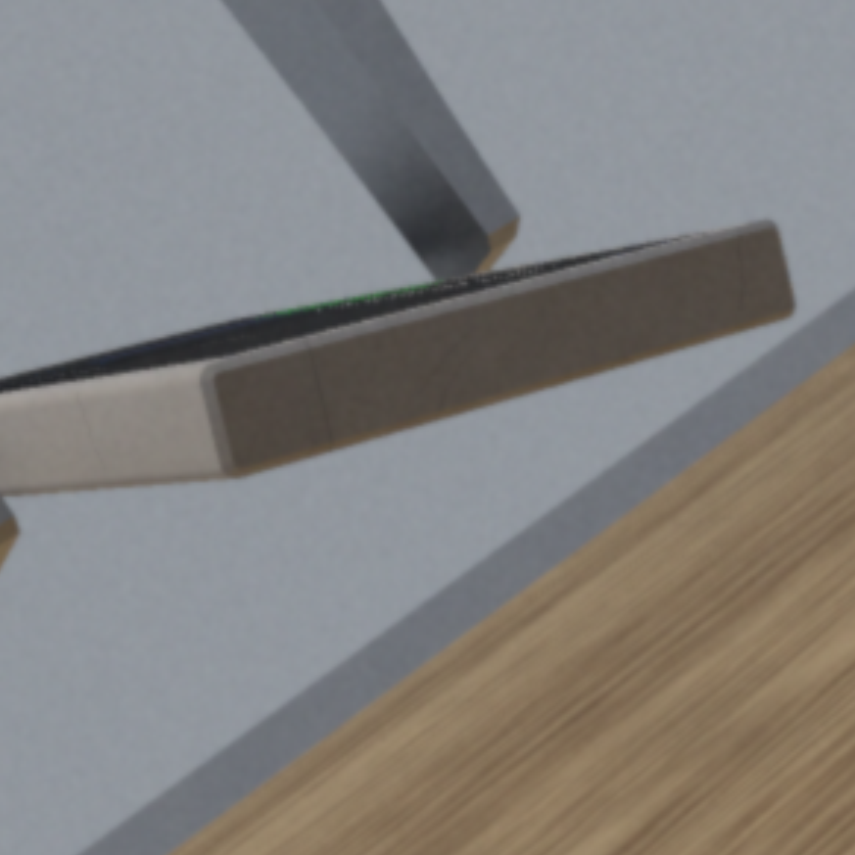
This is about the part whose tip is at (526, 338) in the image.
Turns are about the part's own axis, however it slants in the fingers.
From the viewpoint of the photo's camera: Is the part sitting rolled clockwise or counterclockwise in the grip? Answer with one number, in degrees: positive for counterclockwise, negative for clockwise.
-14.5
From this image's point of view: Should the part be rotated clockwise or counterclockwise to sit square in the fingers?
Counterclockwise
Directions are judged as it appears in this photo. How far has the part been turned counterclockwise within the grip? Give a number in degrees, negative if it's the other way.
-14.5
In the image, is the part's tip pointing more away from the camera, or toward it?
Toward
